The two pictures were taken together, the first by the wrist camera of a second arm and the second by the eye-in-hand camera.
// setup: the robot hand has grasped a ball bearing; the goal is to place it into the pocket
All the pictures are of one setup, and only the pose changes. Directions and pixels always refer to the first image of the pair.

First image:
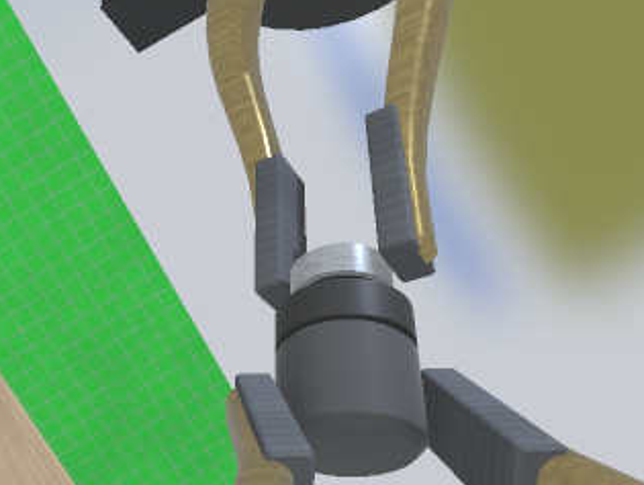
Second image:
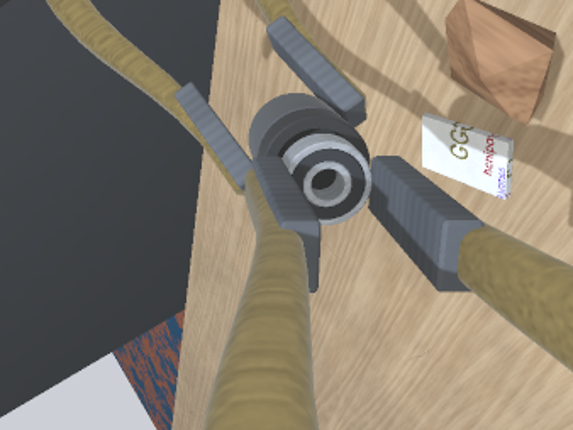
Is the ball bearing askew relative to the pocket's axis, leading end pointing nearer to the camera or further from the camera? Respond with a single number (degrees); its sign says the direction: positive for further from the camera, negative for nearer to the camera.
0
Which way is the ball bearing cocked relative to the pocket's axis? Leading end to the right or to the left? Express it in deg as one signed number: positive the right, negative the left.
0

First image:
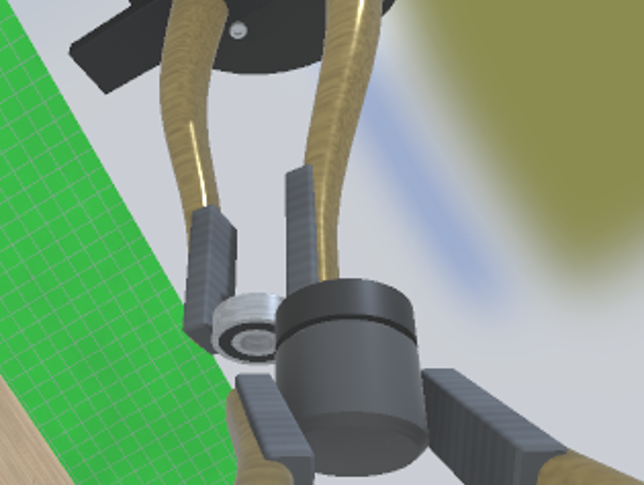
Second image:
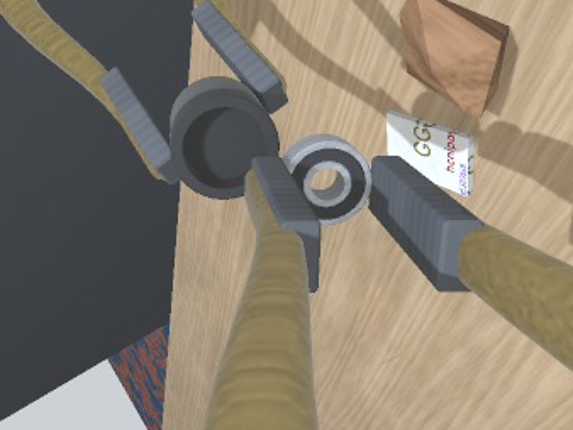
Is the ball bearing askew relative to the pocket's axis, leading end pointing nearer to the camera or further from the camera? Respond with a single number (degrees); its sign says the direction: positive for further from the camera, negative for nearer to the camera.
0
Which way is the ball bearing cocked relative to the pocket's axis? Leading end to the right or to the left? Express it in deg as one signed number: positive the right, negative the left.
0

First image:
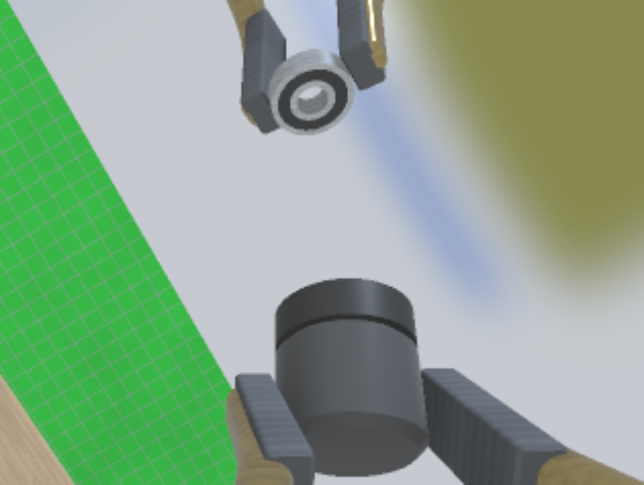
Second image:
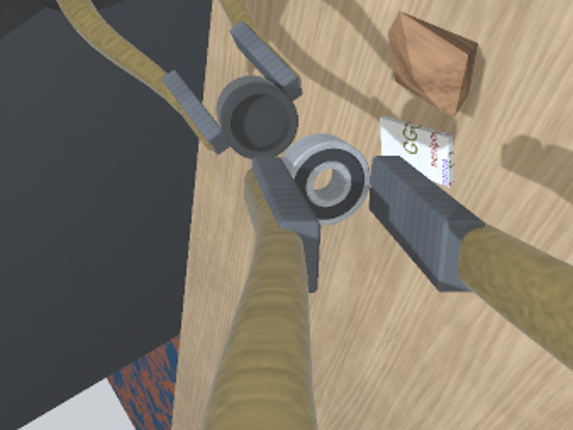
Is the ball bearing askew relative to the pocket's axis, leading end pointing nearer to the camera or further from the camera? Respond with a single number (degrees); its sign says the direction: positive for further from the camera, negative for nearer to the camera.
-7
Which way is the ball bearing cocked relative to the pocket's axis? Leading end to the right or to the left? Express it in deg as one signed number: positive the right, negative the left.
+8

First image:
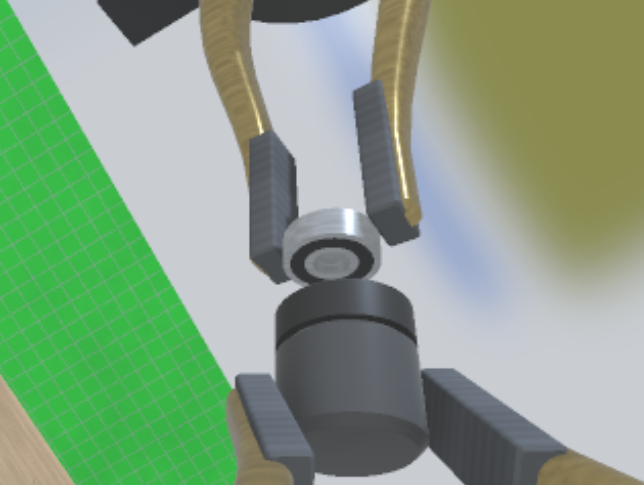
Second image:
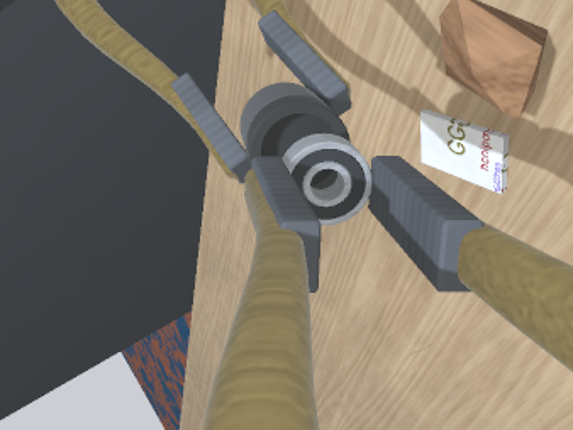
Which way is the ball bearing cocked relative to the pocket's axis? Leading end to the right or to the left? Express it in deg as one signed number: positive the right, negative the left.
-1
